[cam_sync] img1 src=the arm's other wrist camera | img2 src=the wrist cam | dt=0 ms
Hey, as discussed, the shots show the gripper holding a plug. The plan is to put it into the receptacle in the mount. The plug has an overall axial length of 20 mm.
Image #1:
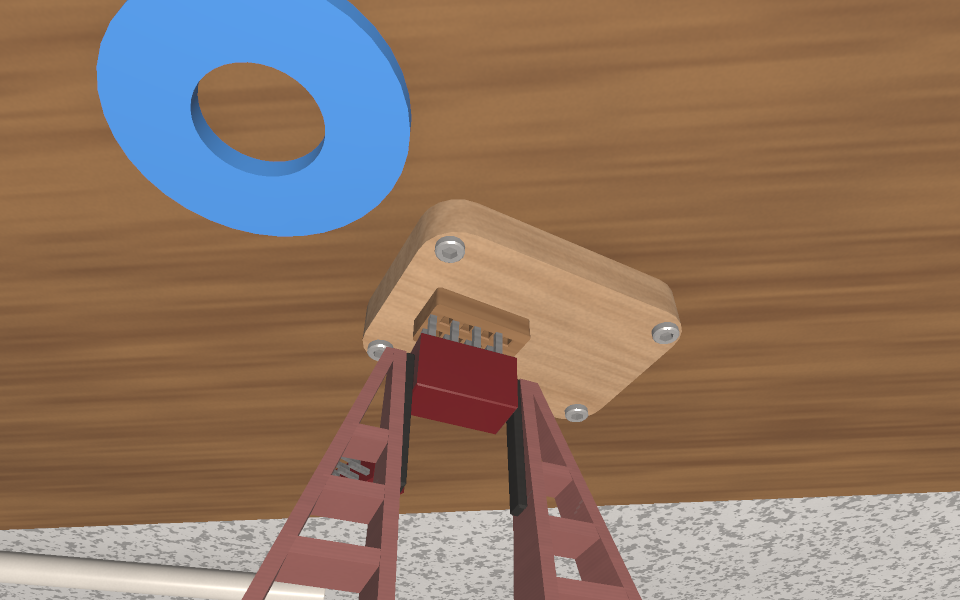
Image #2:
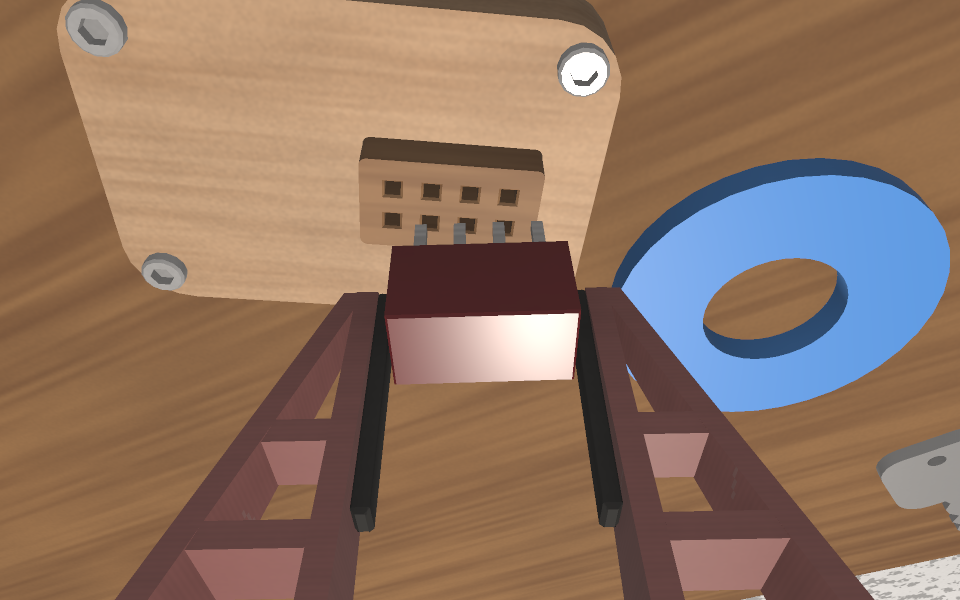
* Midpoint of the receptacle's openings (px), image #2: x=449, y=209

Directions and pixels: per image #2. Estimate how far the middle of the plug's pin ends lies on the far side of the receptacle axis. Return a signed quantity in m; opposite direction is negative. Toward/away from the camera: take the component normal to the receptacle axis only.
0.0036

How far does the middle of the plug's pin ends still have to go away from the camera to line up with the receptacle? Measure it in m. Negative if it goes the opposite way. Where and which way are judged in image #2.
-0.0036
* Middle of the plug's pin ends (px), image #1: x=461, y=332

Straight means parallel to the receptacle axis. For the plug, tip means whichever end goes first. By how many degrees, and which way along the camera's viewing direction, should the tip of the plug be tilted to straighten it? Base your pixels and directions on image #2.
2° toward the camera

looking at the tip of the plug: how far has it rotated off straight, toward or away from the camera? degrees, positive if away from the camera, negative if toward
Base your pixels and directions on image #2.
+2°
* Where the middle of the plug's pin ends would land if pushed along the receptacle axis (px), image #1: x=461, y=324

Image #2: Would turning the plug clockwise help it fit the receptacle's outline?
Yes.

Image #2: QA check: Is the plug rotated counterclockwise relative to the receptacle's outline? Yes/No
Yes
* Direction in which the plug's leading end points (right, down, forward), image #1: [0.02, -0.74, 0.67]
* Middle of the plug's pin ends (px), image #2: x=479, y=242
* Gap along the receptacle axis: 0.0026 m

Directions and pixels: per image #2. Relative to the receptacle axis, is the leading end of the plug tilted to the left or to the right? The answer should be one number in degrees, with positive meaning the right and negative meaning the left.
-1

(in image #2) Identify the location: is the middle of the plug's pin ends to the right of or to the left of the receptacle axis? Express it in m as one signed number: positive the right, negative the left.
0.0040

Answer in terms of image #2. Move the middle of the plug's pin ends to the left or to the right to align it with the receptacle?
Left
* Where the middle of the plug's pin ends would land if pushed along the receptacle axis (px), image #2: x=479, y=231
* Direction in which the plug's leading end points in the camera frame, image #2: [-0.03, -0.66, 0.75]
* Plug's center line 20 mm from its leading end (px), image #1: x=458, y=409
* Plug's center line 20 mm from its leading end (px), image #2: x=483, y=348
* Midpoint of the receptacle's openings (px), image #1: x=471, y=338
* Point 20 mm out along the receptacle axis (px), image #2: x=446, y=314

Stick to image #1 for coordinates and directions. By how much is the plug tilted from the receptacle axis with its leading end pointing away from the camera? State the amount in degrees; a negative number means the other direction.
-1
